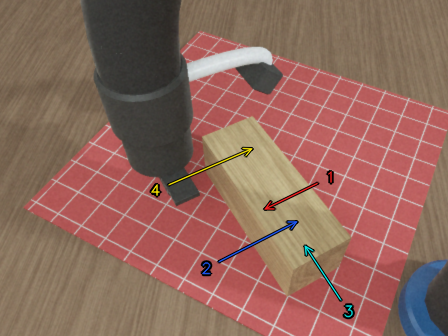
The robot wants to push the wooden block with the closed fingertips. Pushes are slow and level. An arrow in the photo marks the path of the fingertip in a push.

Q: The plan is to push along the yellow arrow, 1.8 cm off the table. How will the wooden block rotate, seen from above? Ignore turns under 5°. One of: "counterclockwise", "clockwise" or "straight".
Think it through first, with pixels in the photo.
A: The push goes from [168, 184] to [251, 148].
In the photo, it goes mostly right.
The center of mass is at [268, 200]. Projected to the push's height, it's at [268, 206].
The push's line passes above the center of mass.
Pushing right, above the center of mass, turns it clockwise.
Answer: clockwise
